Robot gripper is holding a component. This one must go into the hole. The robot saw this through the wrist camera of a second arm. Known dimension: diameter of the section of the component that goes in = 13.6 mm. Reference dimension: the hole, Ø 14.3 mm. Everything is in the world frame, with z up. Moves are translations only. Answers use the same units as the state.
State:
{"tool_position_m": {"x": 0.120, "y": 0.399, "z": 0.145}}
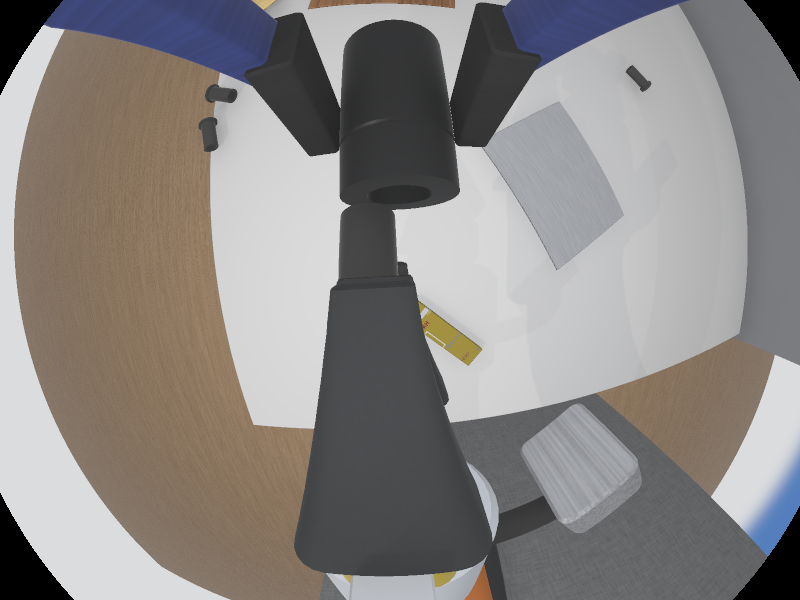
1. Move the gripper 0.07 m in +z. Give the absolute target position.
{"x": 0.120, "y": 0.399, "z": 0.215}
